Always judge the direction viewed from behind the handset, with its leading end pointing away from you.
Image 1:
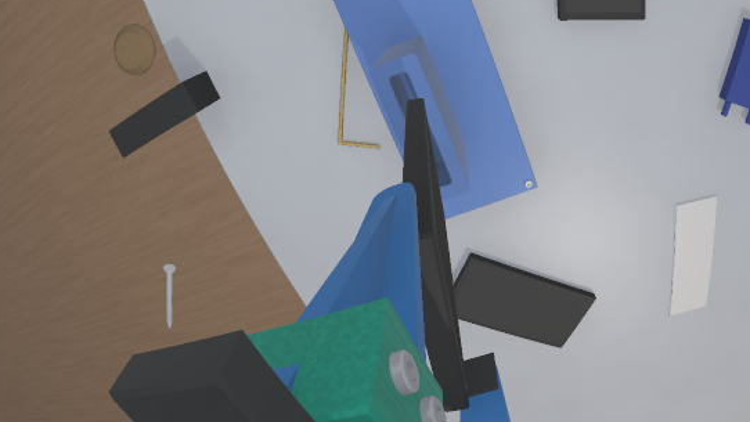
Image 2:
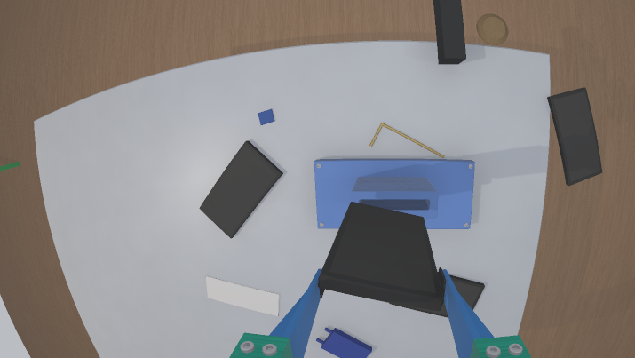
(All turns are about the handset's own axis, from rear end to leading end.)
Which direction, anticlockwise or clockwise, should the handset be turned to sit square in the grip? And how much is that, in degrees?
anticlockwise, 12 degrees
